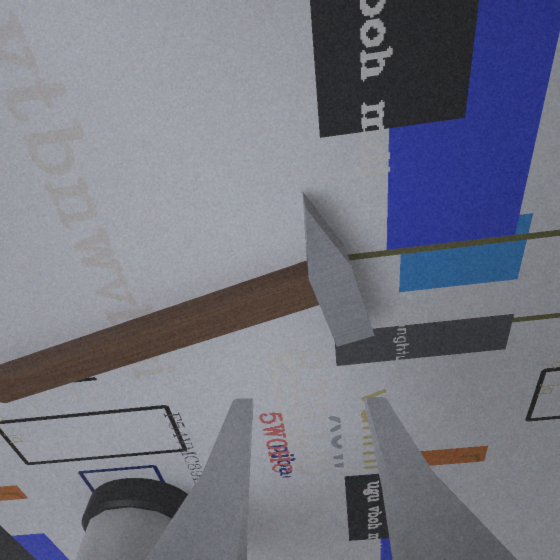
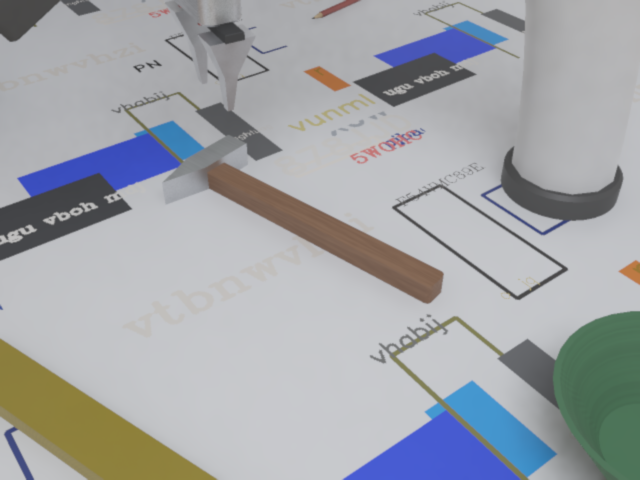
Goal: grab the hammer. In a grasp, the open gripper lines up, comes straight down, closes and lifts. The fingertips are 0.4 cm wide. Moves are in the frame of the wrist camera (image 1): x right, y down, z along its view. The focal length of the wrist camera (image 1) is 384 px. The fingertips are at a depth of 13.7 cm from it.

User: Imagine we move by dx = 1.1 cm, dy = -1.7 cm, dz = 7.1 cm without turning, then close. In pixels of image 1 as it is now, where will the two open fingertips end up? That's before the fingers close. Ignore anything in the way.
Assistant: (282, 328) and (356, 327)

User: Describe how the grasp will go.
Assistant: A finger hits the hammer on the way in.

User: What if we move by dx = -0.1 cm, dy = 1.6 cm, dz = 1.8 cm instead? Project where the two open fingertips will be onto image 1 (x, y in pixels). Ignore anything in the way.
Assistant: (253, 427) and (352, 426)

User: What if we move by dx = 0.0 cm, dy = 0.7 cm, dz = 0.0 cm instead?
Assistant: (253, 420) and (365, 419)

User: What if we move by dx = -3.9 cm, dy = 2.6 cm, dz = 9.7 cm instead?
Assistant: (200, 393) and (266, 392)

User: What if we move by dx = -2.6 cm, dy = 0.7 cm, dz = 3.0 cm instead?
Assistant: (198, 395) and (289, 394)
